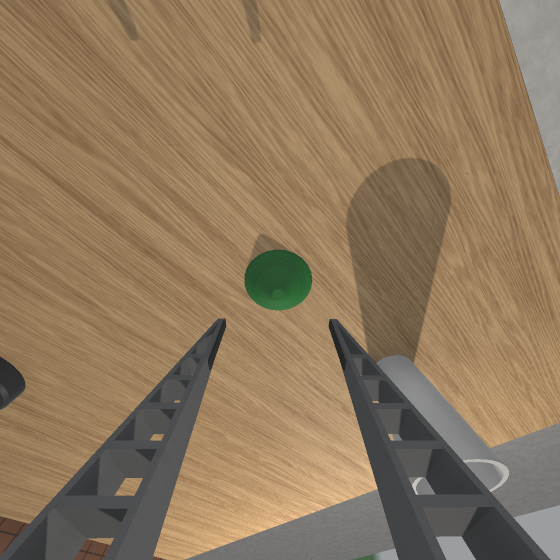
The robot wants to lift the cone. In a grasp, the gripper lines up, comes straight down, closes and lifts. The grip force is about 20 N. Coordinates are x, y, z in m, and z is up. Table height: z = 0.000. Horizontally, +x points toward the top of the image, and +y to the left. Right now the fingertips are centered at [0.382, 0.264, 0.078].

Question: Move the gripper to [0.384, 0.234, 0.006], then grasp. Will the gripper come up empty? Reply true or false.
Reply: true

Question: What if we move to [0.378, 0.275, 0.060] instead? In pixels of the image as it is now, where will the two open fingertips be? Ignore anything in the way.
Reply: [214, 309] and [304, 310]

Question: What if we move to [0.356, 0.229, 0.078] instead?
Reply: [287, 355] and [381, 356]

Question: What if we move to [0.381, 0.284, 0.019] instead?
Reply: [217, 278] and [288, 278]

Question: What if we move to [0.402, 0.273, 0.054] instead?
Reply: [215, 272] and [308, 273]

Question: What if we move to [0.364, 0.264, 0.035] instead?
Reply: [240, 307] and [314, 307]

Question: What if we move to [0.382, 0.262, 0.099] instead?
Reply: [220, 349] and [342, 349]

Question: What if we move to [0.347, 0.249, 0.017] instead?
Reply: [262, 311] and [327, 311]
